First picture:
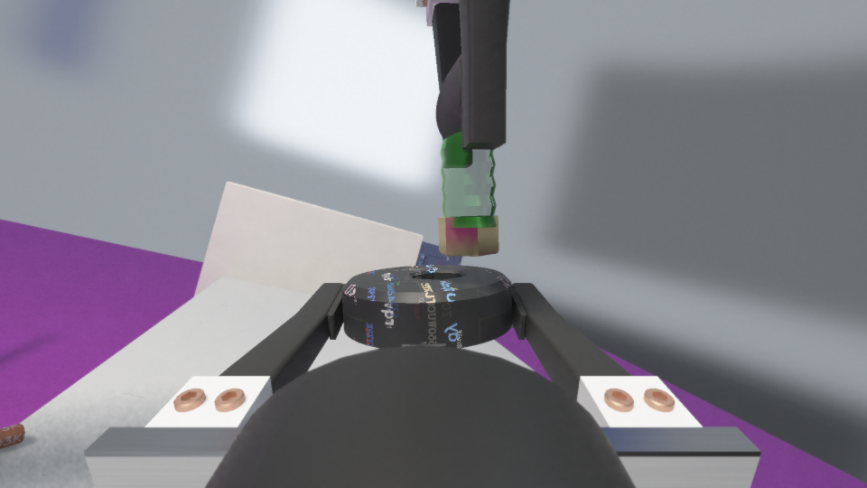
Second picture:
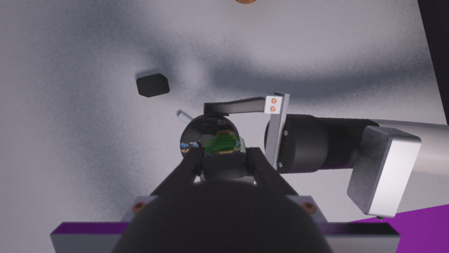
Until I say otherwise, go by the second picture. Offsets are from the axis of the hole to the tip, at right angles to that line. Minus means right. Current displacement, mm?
-15.0 mm
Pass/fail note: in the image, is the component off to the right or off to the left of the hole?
Off to the right
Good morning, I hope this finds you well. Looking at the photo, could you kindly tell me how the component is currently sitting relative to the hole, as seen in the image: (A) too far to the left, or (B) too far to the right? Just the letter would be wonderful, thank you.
B
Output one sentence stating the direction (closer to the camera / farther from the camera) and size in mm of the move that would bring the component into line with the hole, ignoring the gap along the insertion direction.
Move it 10.4 mm farther from the camera.
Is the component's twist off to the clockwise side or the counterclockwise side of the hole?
counterclockwise
